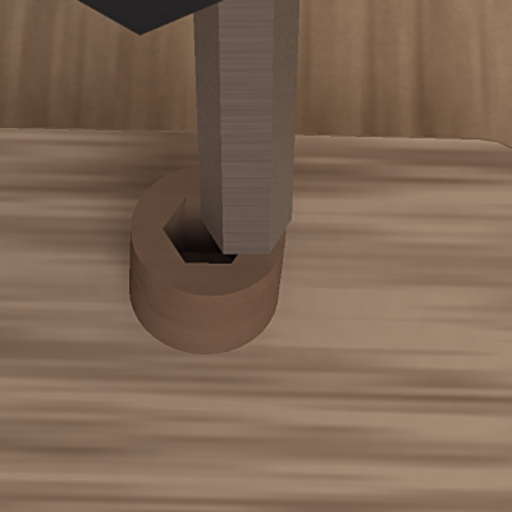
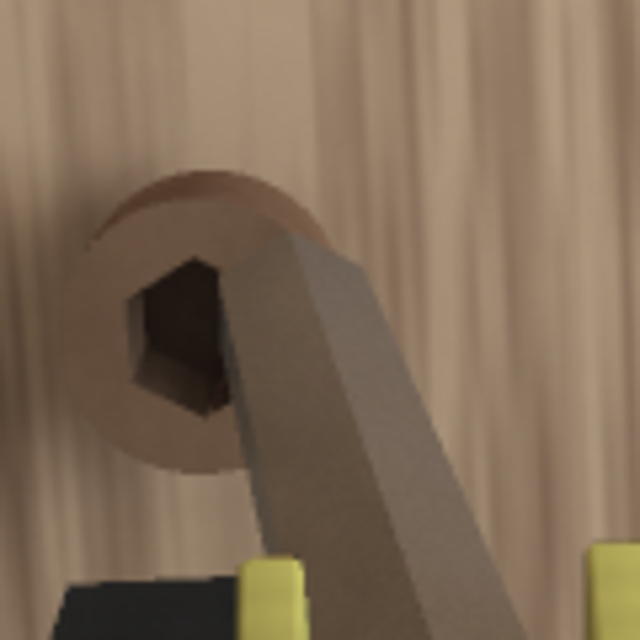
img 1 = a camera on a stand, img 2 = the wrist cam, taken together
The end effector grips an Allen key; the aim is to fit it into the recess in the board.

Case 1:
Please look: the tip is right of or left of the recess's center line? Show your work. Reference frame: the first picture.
Tip at (246, 221), recess at (208, 229)
Gap along the axis ≈ 10.5 mm
Pushed straight in, it lands at (240, 278)
Its miss has a component of 36.5 px right
Scale that way ≈ 9.88 px/mm
Offset = 36.5 / 9.88 = 3.7 mm
So: right
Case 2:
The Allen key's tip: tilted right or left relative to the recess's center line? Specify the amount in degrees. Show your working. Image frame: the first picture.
Tip at (246, 221)
30 mm back along its center line: (246, 60)
If it were straight, that would be at (265, 29)
The difference has a component of 16.2 px left
At about 11.62 px/mm, that's 16.2 / 11.62 = 1.4 mm
Its back end leans asin(1.4 / 30) = 3° that way, so its tip points right
So: right, 3 degrees
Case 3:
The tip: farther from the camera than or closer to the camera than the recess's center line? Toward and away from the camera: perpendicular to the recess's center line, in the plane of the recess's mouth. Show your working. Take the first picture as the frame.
Tip at (246, 221), recess at (208, 229)
Gap along the axis ≈ 10.5 mm
Pushed straight in, it lands at (240, 278)
Its miss has a component of 46.0 px closer to the camera
Scale that way ≈ 8.29 px/mm
Offset = 46.0 / 8.29 = 5.5 mm
So: closer
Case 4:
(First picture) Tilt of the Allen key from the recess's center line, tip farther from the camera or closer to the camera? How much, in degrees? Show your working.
If it were straight, the Allen key would be seen about 34° from end-on
It's seen about 27° from end-on
Its back end leans 34 - 27 = 7° closer to the camera, so its tip points farther from the camera
So: farther, 7 degrees
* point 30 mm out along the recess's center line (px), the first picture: (221, 49)
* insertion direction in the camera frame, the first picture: [-0.03, 0.55, 0.83]
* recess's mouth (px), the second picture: (199, 338)
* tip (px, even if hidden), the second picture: (292, 309)
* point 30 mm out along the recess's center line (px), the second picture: (156, 461)
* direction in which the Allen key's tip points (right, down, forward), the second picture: [-0.17, -0.26, 0.95]
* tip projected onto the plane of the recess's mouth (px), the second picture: (299, 275)
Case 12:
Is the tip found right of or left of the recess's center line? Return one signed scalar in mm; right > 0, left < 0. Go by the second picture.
5.7
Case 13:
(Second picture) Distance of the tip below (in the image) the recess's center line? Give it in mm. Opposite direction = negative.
-3.5
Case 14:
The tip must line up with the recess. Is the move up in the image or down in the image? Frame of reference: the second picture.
down
